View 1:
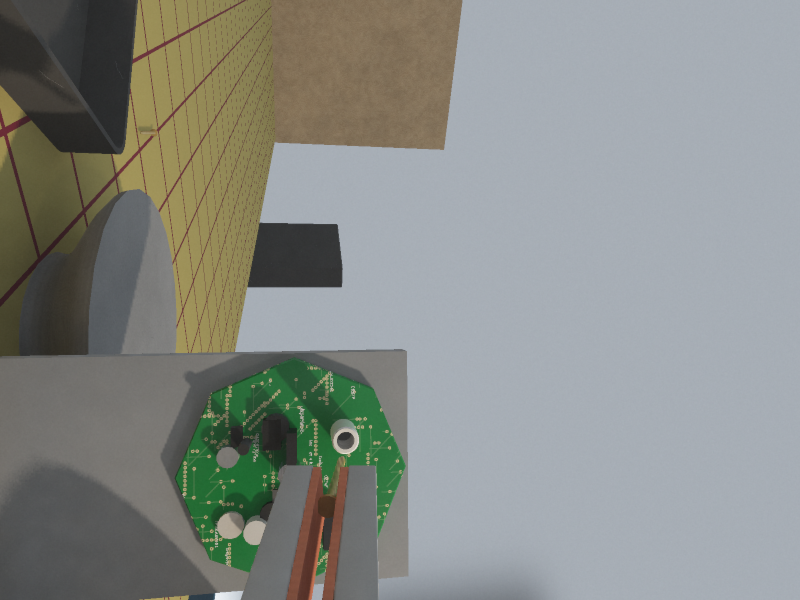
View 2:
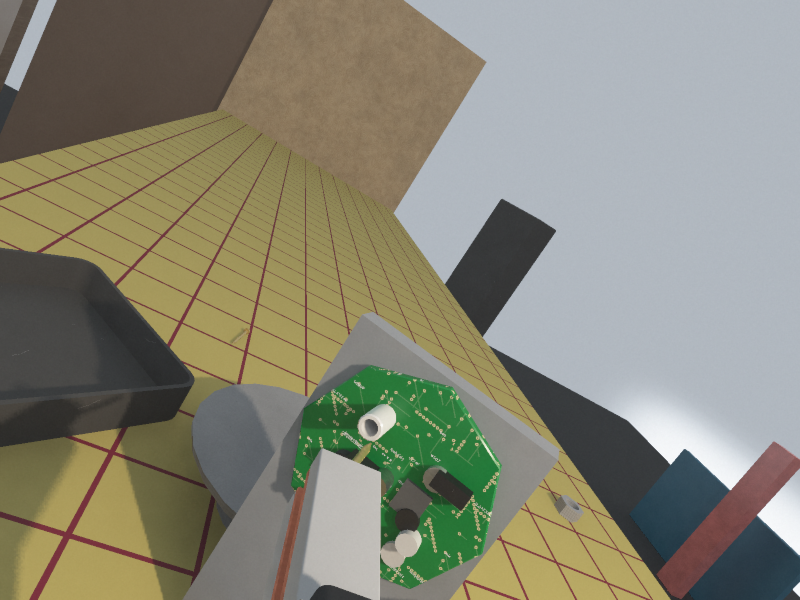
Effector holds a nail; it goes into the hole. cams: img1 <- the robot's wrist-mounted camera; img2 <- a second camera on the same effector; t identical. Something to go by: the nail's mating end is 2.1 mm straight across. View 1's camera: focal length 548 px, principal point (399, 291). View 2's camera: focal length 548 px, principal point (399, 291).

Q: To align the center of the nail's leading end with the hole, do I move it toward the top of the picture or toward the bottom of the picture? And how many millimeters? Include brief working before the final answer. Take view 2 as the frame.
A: Tip at (370, 443), hole at (369, 427)
Gap along the axis ≈ 4.3 mm
Pushed straight in, it lands at (376, 438)
Its miss has a component of 9.6 px toward the bottom of the picture
Scale that way ≈ 3.69 px/mm
Offset = 9.6 / 3.69 = 2.6 mm
So: 2.6 mm up
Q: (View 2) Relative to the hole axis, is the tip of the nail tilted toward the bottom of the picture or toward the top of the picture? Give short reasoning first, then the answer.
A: Tip at (370, 443)
10 mm back along its center line: (355, 462)
If it were straight, that would be at (356, 455)
The difference has a component of 7.2 px toward the bottom of the picture
At about 4.06 px/mm, that's 7.2 / 4.06 = 1.8 mm
Its rear end leans asin(1.8 / 10) = 10° that way, so its tip points toward the top of the picture
So: up
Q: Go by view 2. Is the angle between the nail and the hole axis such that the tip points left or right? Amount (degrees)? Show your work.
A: Tip at (370, 443)
10 mm back along its center line: (355, 462)
If it were straight, that would be at (356, 455)
The difference has a component of 1.1 px left
At about 3.85 px/mm, that's 1.1 / 3.85 = 0.3 mm
Its rear end leans asin(0.3 / 10) = 2° that way, so its tip points right
So: 2° right
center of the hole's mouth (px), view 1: (345, 440)
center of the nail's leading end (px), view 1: (342, 456)
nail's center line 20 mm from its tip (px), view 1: (333, 486)
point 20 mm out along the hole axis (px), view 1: (351, 460)
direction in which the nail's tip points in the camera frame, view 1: [0.00, -0.04, 1.00]
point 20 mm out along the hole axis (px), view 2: (338, 452)
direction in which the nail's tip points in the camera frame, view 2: [0.33, -0.22, 0.92]
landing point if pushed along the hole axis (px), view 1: (341, 452)
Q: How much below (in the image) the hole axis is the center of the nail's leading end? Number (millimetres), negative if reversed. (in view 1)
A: 3.1
